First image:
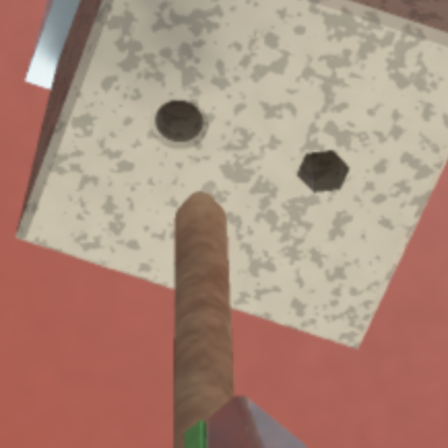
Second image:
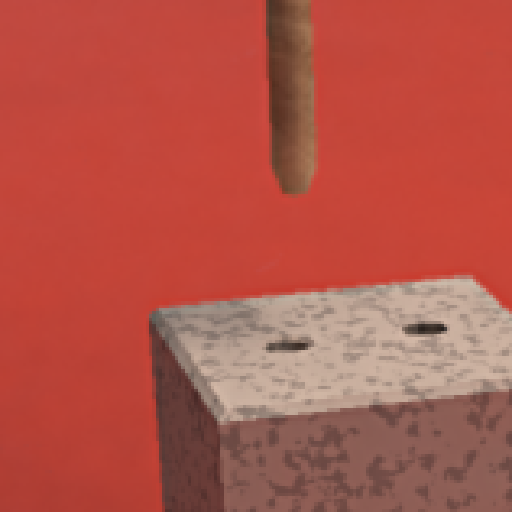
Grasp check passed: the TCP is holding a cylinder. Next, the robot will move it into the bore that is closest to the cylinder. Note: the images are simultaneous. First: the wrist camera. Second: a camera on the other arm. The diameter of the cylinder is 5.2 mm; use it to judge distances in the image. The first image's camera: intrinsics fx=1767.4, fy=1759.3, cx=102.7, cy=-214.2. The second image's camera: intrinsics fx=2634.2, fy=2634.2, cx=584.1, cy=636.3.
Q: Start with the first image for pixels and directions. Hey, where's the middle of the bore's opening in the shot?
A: x=178, y=124

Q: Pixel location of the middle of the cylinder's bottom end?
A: x=200, y=203

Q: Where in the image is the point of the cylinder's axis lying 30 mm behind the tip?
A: x=203, y=389

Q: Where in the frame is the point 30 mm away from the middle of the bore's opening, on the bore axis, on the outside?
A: x=161, y=291

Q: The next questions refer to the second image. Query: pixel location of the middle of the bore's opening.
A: x=286, y=343

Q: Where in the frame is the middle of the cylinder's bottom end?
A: x=294, y=193

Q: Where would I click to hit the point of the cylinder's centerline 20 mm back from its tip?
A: x=288, y=18

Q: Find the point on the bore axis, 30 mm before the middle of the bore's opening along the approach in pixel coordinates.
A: x=272, y=90

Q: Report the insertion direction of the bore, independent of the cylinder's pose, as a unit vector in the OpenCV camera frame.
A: [0.01, 0.91, 0.41]

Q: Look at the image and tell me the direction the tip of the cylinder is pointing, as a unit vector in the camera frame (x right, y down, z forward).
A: [0.00, 0.94, 0.34]

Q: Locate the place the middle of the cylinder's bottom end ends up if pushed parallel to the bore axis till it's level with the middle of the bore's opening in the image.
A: x=302, y=335

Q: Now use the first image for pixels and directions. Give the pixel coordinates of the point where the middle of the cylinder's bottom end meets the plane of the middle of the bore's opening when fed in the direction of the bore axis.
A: x=207, y=113

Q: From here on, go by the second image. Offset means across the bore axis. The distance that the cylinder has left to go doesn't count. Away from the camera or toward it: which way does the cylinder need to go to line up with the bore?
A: toward

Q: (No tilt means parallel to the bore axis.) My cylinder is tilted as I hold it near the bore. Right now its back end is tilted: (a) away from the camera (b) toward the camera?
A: a

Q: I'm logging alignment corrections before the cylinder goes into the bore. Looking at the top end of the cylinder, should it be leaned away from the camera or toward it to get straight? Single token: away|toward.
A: toward

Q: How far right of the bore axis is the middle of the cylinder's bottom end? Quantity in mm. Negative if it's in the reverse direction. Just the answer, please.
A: 2.0

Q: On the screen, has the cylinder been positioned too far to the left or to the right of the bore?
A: It has been positioned too far to the right.

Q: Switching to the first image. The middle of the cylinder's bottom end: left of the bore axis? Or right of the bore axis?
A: right

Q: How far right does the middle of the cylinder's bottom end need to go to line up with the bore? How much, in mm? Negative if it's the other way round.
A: -3.1

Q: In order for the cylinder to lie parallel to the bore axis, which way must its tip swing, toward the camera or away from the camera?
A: toward

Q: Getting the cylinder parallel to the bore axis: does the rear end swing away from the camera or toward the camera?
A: away
